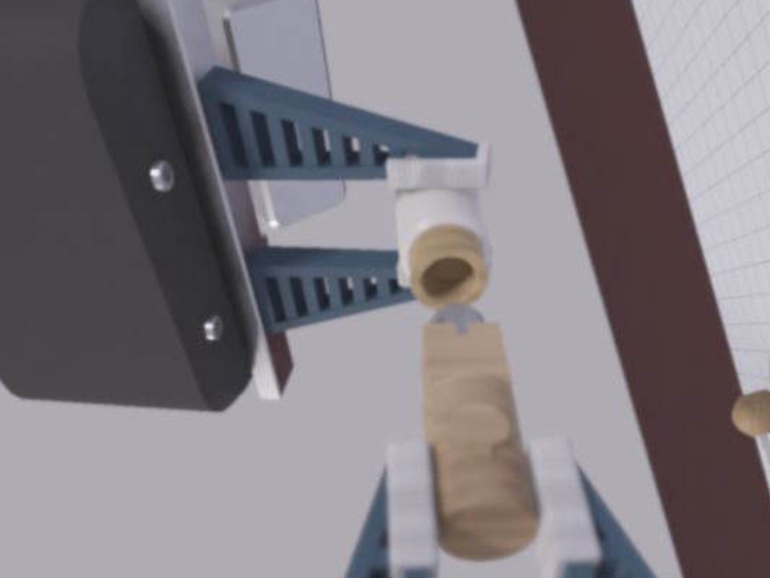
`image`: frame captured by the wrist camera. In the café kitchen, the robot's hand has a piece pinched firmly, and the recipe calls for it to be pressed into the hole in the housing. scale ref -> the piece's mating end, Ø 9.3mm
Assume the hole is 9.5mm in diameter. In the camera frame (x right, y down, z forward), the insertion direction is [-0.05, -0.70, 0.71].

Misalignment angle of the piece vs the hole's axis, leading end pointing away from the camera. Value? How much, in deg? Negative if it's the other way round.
0.2
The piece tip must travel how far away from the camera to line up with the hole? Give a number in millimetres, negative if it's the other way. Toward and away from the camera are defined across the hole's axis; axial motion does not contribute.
0.1
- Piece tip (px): [455, 320]
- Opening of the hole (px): [449, 280]
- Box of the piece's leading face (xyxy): [432, 302, 478, 338]
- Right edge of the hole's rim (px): [476, 276]
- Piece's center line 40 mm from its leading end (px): [485, 523]
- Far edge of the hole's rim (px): [452, 302]
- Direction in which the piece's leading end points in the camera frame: [-0.04, -0.70, 0.71]
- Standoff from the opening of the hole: 11.2 mm
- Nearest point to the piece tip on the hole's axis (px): [455, 320]
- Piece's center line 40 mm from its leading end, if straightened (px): [487, 523]
